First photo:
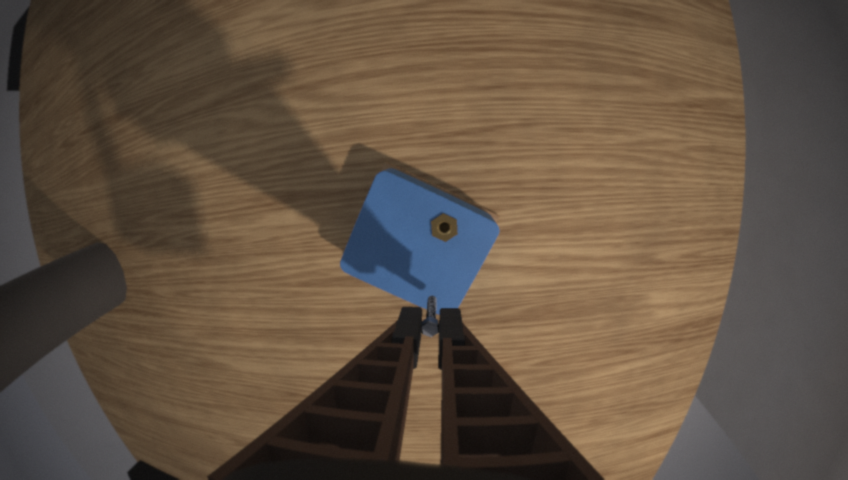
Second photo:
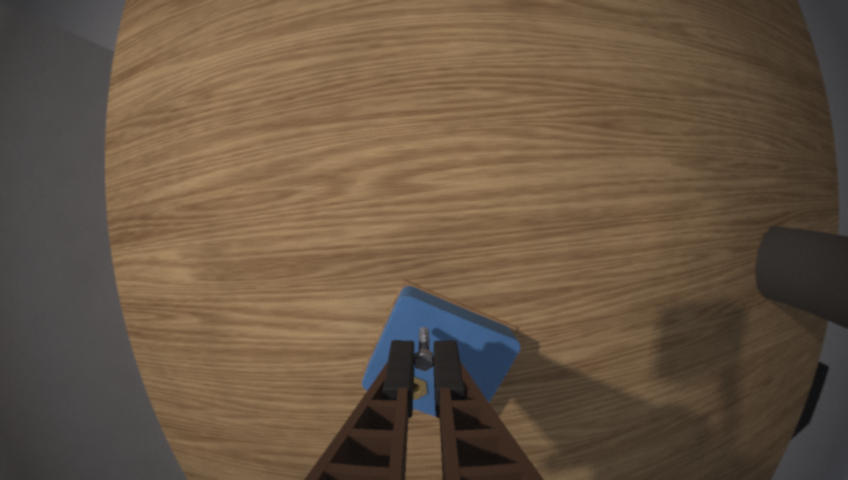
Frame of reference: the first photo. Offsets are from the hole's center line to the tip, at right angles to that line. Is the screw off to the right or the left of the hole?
It's off to the left.
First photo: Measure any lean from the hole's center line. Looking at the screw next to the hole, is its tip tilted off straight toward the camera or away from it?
Its tip is tilted off away from the camera.
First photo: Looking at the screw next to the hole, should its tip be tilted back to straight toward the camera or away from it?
Its tip should be tilted back toward the camera.
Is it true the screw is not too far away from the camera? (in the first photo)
No
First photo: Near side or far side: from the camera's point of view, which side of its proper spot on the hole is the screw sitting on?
Far side
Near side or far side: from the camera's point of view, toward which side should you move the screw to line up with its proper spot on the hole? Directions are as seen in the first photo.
Near side
